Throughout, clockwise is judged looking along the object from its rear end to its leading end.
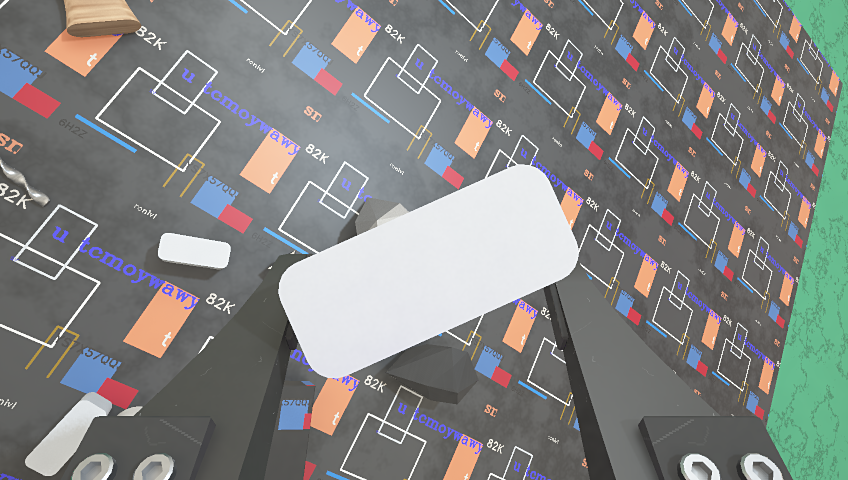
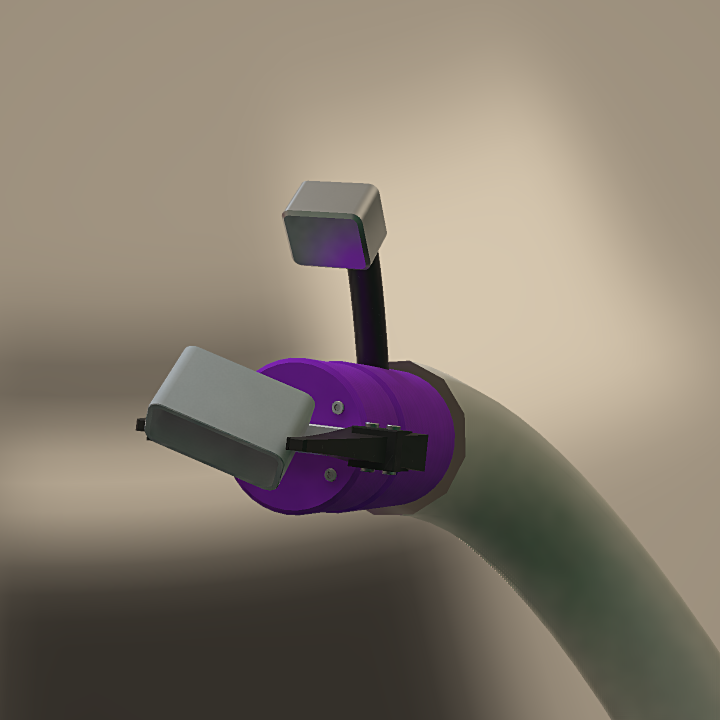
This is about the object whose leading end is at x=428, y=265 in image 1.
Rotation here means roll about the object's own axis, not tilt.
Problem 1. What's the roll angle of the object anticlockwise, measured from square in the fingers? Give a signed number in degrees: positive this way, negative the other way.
+24.1
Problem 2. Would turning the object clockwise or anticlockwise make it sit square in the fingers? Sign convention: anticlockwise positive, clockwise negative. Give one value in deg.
-24.1
